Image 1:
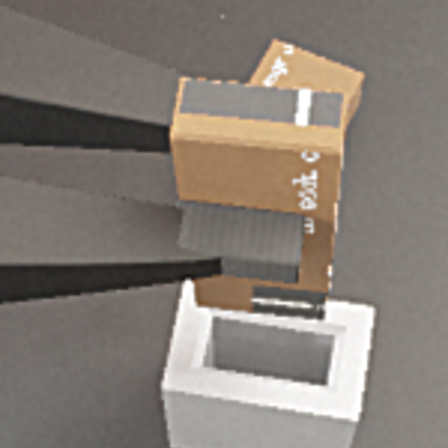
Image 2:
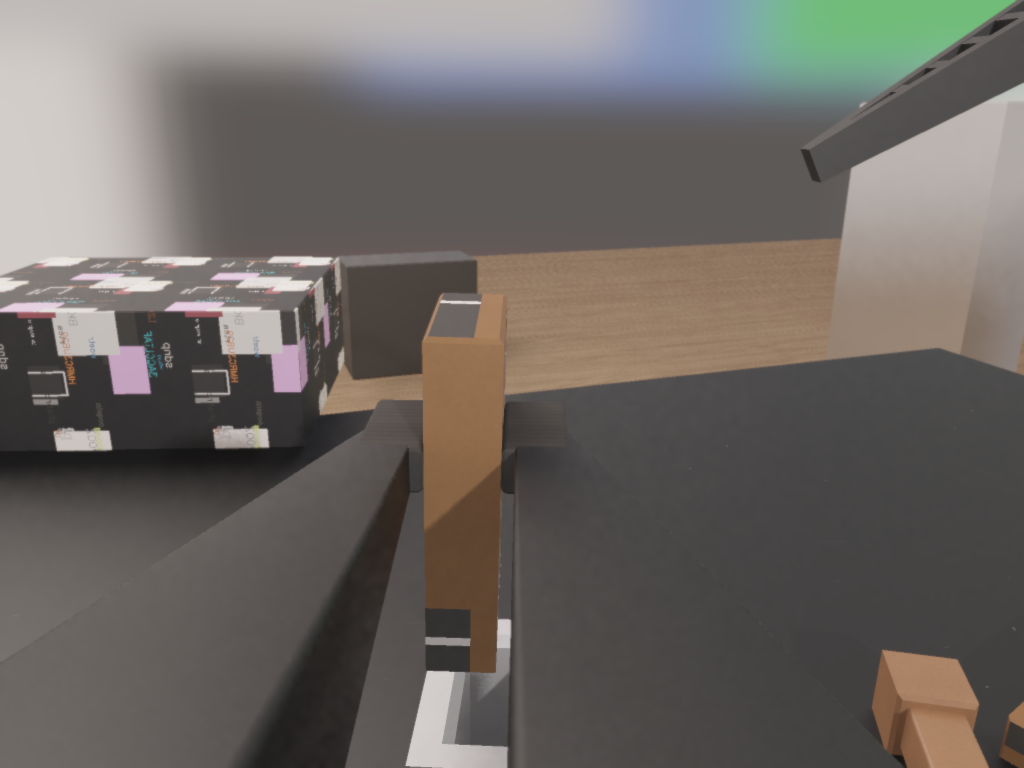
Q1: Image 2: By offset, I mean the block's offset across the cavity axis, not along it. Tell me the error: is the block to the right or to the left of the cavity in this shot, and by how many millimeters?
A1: To the left, 5.8 millimeters
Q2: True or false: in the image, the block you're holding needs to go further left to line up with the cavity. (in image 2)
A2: False
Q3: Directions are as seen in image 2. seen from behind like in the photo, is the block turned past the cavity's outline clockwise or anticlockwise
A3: anticlockwise
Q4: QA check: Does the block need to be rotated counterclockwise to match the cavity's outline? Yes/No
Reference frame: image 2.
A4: No
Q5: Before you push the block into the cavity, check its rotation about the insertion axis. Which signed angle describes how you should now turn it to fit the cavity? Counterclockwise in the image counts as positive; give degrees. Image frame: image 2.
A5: -2°
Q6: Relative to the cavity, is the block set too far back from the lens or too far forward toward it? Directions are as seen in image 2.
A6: Too far forward toward the lens, 2.2 mm.
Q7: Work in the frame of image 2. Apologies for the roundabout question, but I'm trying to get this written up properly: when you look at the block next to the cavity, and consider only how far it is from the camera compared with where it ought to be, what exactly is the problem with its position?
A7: It's too close to the camera
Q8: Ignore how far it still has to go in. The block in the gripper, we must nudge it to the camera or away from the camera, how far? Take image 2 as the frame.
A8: Away from the camera, 2.2 mm.
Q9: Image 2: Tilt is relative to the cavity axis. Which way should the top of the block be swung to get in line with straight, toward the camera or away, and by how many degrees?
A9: Away from the camera, 2°
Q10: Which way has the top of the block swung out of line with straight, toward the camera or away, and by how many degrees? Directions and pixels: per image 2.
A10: Toward the camera, 2°
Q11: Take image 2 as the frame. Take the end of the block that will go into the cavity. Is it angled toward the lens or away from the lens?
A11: Away from the lens
